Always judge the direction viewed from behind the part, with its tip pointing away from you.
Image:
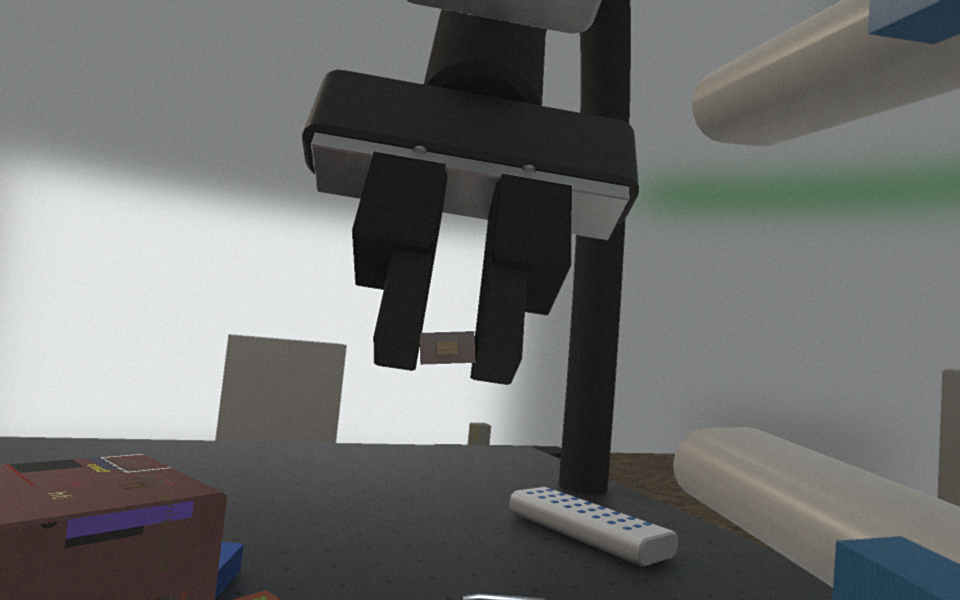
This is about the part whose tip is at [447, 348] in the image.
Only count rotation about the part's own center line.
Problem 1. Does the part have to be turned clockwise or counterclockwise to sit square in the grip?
Counterclockwise
